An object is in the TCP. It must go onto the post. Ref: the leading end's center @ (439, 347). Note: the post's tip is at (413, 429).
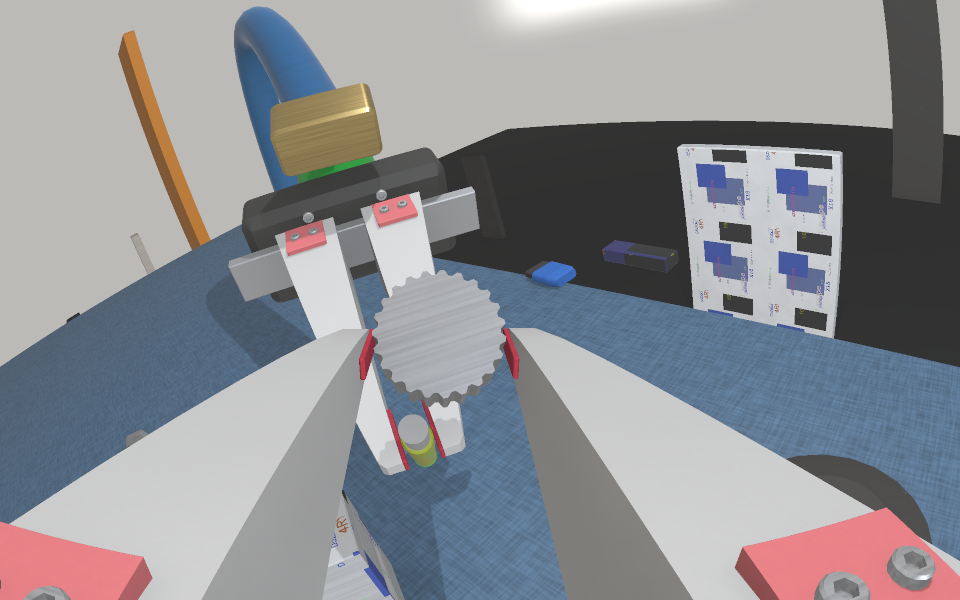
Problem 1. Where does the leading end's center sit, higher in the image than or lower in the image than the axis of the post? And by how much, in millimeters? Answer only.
Higher, 22 mm

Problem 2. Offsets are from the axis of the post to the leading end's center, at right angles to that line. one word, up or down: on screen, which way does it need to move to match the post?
down

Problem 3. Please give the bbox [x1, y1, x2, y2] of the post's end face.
[397, 414, 428, 444]

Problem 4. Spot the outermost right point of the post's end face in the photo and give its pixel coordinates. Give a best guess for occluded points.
(428, 429)

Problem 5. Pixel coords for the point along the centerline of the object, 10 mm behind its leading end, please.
(439, 336)

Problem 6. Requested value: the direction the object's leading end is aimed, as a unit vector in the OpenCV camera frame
[-0.07, 0.35, 0.93]

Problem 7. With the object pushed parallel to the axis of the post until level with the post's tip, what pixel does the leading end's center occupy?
(439, 347)

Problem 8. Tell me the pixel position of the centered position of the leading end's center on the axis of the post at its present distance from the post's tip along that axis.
(412, 429)
